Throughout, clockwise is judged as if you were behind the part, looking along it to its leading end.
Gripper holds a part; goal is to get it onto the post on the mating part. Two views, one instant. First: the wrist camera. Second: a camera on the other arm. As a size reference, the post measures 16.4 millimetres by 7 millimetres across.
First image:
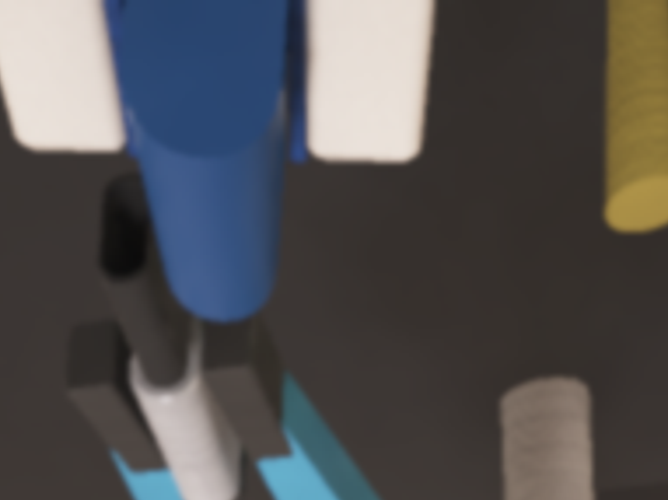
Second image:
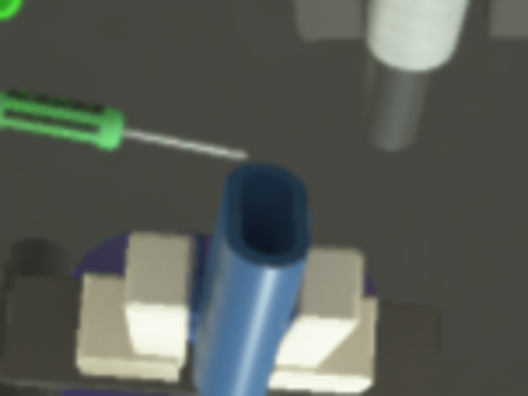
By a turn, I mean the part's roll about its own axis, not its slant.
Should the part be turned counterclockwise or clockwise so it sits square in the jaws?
Counterclockwise
